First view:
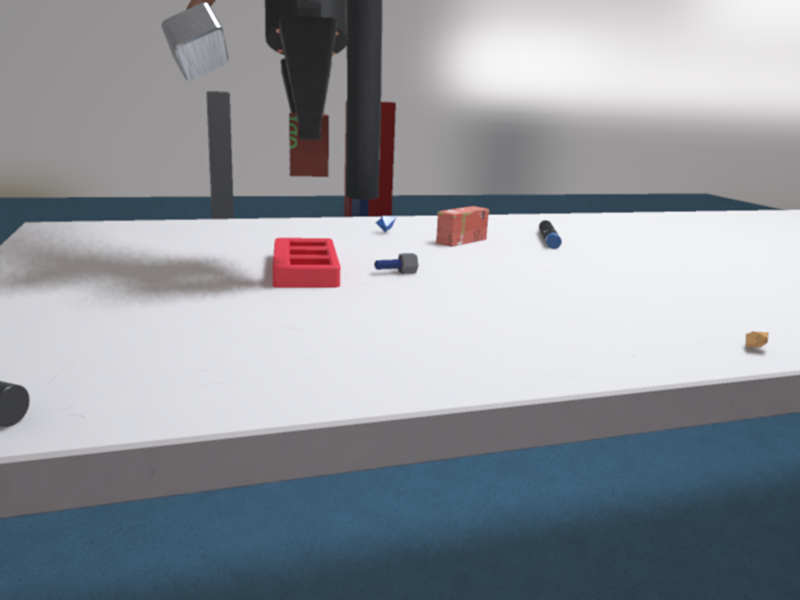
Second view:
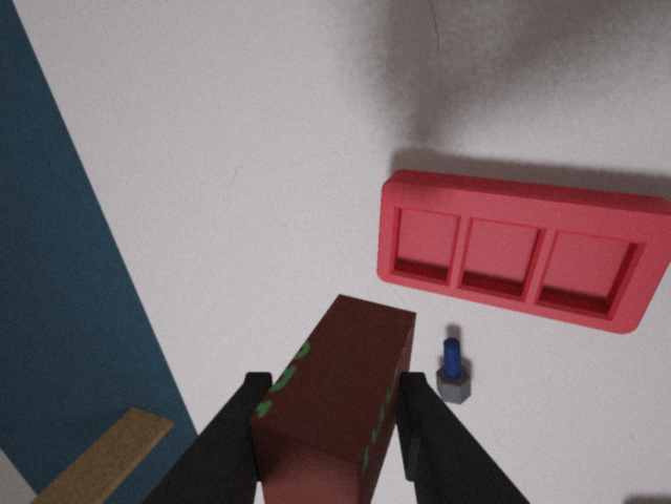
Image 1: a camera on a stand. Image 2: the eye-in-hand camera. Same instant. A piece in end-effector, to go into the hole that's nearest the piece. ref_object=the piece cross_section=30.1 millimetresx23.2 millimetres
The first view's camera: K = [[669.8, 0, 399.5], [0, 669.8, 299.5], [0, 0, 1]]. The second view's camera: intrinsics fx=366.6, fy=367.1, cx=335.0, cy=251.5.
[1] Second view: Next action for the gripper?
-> It's lined up and straight, so slide it straight in.
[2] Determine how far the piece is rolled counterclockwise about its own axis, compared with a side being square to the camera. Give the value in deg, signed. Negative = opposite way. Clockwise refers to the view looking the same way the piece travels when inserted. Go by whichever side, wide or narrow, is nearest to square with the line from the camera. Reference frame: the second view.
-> 16
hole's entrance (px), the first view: x=309, y=260
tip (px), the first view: x=308, y=174
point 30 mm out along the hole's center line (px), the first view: x=309, y=224
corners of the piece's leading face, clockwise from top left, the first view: x=290, y=172, x=326, y=173, x=327, y=177, x=290, y=176
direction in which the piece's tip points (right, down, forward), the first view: [-0.04, 0.95, 0.30]
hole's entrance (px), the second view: x=422, y=247
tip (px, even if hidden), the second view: x=374, y=341
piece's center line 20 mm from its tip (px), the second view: x=351, y=390
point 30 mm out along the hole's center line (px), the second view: x=407, y=279
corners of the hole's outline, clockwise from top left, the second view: x=397, y=209, x=456, y=218, x=446, y=283, x=392, y=271
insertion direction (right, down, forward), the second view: [0.39, -0.44, 0.81]
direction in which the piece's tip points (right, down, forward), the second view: [0.39, -0.44, 0.81]
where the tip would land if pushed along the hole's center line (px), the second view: x=421, y=244
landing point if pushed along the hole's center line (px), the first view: x=308, y=260
